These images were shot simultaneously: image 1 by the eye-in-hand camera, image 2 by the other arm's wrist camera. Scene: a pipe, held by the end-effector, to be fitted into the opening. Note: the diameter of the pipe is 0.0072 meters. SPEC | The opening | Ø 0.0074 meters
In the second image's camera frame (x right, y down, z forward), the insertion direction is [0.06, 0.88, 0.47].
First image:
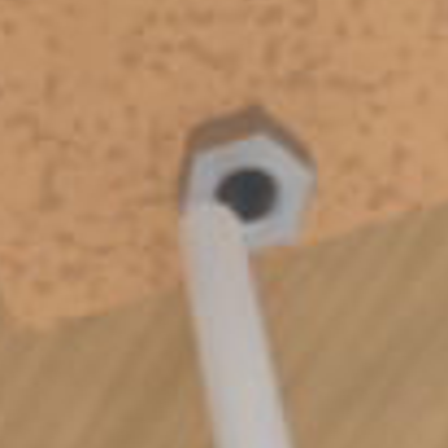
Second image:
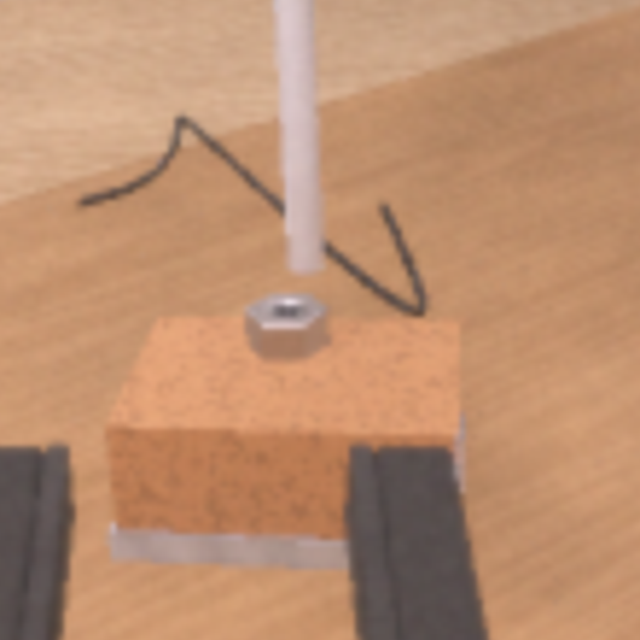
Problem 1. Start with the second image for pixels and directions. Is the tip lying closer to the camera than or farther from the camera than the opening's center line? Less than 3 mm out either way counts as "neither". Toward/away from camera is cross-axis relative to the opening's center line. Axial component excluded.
closer
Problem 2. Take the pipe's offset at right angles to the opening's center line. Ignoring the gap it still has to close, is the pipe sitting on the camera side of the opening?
Yes
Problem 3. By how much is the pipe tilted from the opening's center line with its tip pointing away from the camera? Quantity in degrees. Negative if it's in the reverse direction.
-1.5
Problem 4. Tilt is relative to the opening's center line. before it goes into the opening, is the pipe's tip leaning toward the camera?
yes
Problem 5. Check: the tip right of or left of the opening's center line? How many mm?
4.2 mm right
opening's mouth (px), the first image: (247, 199)
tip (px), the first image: (208, 229)
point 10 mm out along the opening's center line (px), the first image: (256, 242)
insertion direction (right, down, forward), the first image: [-0.12, -0.64, 0.76]
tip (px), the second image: (306, 266)
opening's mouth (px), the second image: (286, 307)
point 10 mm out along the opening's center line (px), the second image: (285, 261)
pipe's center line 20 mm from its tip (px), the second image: (301, 167)
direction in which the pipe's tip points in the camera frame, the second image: [0.07, 0.89, 0.45]
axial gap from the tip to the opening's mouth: 10.5 mm
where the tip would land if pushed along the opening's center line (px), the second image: (307, 315)
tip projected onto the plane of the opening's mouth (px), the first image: (201, 184)
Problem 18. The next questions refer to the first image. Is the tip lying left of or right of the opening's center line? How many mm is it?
5.2 mm left
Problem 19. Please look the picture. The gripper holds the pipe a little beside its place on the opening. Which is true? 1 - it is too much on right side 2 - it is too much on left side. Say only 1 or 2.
2
